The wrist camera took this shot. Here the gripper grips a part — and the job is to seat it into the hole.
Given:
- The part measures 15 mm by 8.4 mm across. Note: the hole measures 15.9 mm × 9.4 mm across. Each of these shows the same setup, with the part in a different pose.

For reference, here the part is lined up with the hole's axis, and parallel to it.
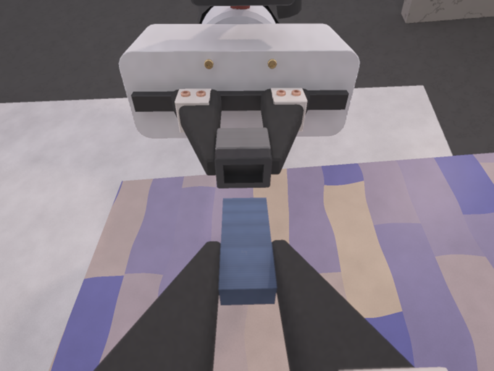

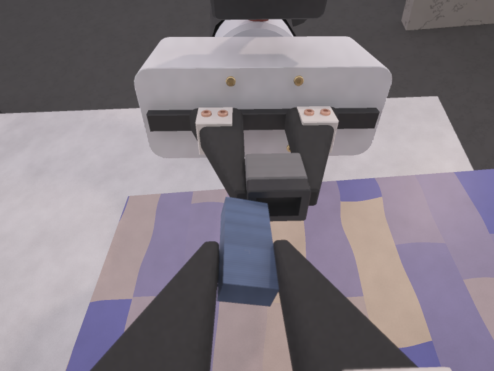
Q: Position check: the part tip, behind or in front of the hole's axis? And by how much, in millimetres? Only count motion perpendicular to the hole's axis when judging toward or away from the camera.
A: In front, 1 mm

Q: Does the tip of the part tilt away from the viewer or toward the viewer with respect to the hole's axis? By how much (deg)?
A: Away, 2°

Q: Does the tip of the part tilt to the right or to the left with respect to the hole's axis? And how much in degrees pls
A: Left, 1°

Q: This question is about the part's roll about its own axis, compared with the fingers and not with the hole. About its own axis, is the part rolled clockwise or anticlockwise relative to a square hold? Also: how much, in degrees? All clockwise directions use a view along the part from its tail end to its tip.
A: Clockwise, 14°

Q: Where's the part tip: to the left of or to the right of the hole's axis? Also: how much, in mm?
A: Left, 12 mm

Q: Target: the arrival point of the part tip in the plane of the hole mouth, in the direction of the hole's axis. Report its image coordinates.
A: (243, 207)

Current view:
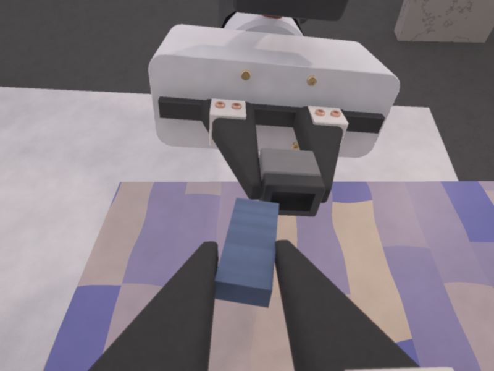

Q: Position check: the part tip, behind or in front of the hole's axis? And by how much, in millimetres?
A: In front, 3 mm

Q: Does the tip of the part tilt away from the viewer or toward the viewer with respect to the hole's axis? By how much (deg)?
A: Away, 5°

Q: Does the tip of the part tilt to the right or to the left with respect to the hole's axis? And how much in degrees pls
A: Right, 9°

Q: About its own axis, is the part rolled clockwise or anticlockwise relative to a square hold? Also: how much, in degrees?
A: Clockwise, 4°

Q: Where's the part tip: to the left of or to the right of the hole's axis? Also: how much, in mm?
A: Left, 13 mm

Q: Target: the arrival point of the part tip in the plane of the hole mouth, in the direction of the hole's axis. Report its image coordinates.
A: (255, 200)

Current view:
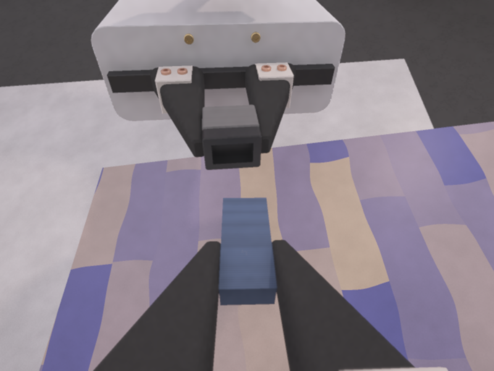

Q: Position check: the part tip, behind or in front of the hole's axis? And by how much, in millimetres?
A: Behind, 7 mm

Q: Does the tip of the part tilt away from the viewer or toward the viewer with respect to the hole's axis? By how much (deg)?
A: Away, 4°

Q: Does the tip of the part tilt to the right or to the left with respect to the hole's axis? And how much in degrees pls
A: Right, 4°

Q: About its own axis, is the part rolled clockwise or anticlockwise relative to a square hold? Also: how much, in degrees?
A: Clockwise, 1°

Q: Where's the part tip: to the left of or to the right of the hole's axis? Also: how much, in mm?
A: Right, 2 mm

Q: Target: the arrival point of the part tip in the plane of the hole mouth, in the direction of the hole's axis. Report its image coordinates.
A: (239, 167)
